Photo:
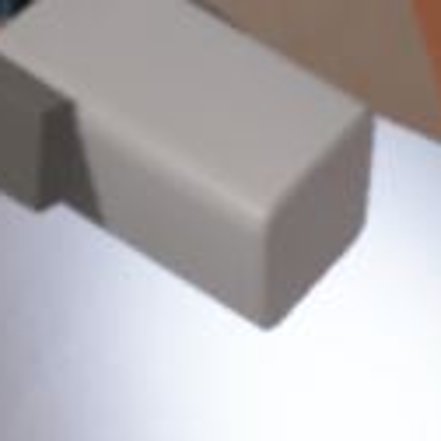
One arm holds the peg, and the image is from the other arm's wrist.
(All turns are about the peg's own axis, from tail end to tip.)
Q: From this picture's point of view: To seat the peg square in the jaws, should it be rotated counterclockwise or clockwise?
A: Clockwise

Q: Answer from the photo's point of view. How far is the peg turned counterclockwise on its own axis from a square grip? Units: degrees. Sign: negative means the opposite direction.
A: 19
